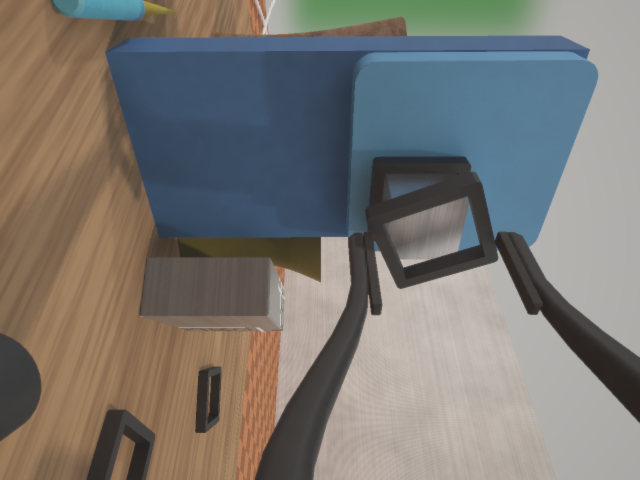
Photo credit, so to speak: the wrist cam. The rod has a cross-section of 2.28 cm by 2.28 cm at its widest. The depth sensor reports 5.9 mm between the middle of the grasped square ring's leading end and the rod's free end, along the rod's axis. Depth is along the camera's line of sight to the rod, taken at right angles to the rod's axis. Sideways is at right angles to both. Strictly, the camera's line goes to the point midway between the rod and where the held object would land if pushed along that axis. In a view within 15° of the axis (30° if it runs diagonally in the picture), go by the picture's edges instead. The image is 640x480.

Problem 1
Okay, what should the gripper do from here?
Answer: Tilt the grasped square ring's rear end 4 deg to the near side, pivoting on its leading end. Turn it 23 deg clockwise, as seen from its rear end. Shift the grasped square ring 1.7 mm left and 4.5 mm to the far side. Then guide it straight on.
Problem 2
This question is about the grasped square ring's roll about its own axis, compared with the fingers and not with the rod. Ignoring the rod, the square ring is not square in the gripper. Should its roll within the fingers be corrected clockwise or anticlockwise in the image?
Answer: Clockwise
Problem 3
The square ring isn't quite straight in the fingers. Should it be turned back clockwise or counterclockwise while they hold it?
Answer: It should be turned back clockwise, 23 degrees.
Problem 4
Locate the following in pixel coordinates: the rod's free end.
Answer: [425, 230]
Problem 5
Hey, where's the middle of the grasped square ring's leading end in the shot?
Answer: [431, 229]
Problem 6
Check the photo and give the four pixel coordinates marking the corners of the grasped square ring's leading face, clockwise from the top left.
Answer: [363, 207], [475, 168], [493, 249], [395, 277]
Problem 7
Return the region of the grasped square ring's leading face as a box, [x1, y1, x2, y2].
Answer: [363, 168, 493, 277]
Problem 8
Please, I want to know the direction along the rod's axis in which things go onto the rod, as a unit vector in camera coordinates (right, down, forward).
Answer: [0.00, -0.60, 0.80]
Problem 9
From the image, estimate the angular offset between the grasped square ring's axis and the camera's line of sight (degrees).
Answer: 42 deg
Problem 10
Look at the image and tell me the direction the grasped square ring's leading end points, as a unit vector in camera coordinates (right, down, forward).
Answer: [-0.01, -0.66, 0.75]
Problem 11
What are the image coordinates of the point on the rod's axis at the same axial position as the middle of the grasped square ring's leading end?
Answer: [429, 242]
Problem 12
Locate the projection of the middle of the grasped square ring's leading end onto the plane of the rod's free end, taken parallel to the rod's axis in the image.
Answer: [427, 217]
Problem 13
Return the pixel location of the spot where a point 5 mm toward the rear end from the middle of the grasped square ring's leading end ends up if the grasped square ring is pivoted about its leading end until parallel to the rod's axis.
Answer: [435, 239]
